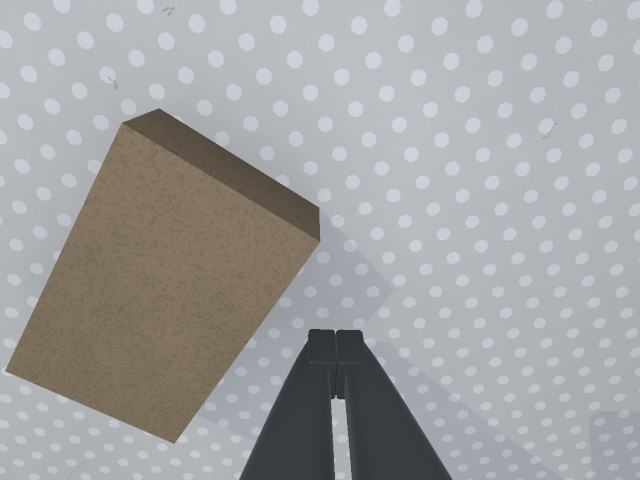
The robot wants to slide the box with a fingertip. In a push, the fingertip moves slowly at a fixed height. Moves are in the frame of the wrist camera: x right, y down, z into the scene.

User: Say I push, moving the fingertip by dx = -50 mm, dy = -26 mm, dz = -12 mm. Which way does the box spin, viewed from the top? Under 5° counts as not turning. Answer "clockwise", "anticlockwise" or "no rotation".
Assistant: anticlockwise

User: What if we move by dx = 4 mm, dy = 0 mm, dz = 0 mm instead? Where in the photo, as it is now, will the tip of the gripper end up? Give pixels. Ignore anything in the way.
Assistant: [346, 346]
